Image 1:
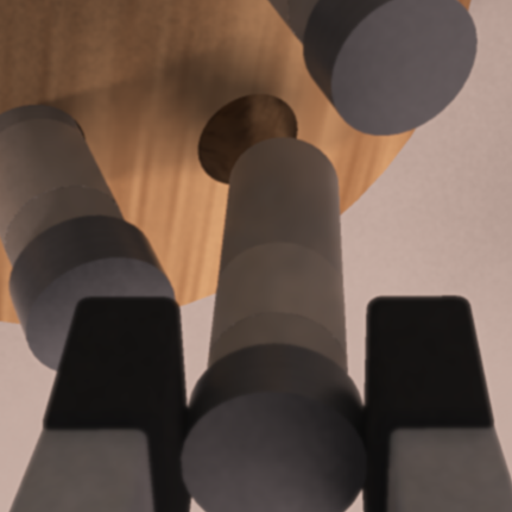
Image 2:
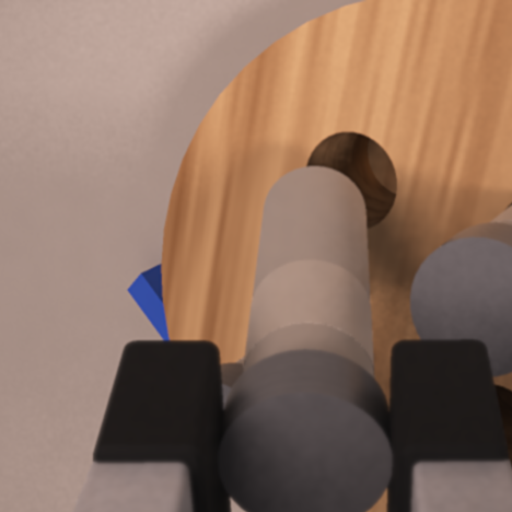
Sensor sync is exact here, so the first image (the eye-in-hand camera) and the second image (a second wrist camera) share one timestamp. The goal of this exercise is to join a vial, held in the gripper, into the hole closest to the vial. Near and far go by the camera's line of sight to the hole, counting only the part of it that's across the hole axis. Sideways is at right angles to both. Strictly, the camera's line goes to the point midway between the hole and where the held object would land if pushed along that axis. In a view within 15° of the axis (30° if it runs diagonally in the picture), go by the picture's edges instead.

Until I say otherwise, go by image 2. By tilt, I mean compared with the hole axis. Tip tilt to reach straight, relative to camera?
15° toward the camera.
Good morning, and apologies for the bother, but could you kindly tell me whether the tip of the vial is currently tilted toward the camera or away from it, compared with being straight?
Away
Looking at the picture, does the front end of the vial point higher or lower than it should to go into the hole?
higher
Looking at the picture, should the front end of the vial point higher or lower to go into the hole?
lower
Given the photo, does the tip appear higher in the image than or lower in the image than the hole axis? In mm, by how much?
1.3 mm lower
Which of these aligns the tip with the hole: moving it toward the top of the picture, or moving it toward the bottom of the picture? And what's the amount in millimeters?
1.3 mm up
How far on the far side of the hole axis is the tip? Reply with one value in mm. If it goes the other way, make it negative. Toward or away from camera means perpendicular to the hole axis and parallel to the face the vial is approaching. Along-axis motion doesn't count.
0.9
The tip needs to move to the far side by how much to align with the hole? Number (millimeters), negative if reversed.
-0.9
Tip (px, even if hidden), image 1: (284, 184)
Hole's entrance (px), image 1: (248, 140)
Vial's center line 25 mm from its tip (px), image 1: (280, 289)
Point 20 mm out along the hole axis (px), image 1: (308, 233)
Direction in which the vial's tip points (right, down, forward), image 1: [0.00, -0.56, 0.83]
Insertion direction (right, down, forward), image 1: [-0.40, -0.66, 0.64]
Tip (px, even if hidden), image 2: (314, 211)
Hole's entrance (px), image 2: (350, 182)
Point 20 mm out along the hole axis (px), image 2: (289, 212)
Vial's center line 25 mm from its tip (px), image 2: (311, 305)
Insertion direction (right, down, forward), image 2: [0.39, -0.35, 0.85]
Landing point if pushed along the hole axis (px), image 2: (349, 193)
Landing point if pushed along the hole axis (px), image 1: (248, 130)
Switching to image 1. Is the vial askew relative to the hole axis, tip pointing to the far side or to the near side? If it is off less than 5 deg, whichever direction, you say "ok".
Far side
